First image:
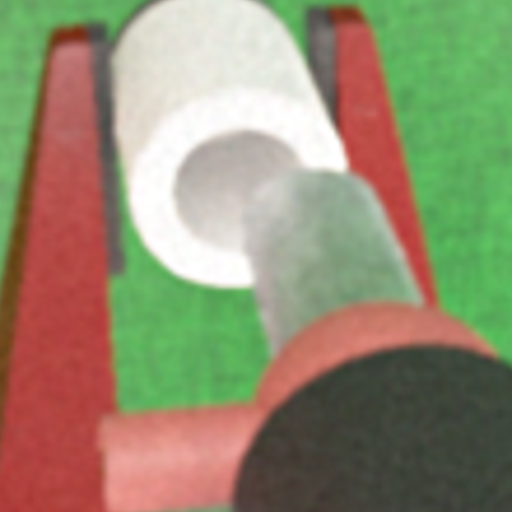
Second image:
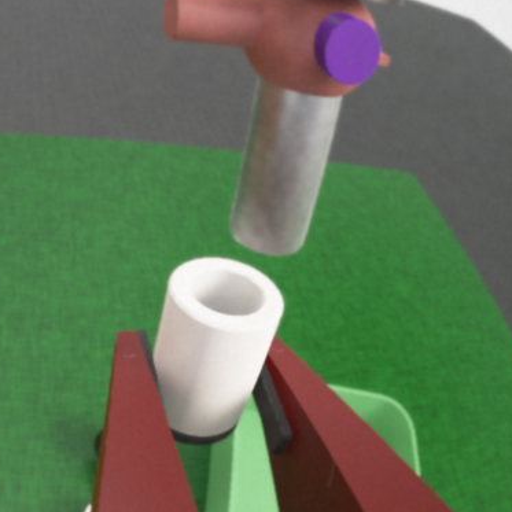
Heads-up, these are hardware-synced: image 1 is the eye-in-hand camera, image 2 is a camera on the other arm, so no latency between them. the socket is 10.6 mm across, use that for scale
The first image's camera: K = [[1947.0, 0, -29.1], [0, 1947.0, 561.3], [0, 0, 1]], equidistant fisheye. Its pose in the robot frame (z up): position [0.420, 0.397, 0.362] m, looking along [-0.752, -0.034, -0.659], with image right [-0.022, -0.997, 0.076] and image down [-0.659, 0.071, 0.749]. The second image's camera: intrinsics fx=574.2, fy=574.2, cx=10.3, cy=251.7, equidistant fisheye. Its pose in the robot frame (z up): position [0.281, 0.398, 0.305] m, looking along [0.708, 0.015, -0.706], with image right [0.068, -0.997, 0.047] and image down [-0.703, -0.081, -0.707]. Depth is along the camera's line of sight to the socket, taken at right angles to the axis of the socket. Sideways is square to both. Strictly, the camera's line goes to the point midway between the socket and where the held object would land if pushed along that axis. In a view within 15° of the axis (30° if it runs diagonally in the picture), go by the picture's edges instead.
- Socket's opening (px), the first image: (239, 192)
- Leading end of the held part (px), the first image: (311, 227)
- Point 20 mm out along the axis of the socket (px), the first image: (282, 329)
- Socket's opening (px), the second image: (227, 290)
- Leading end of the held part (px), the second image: (265, 234)
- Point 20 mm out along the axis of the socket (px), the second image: (260, 152)
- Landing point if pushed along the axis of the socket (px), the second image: (251, 285)
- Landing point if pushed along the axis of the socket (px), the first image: (292, 176)
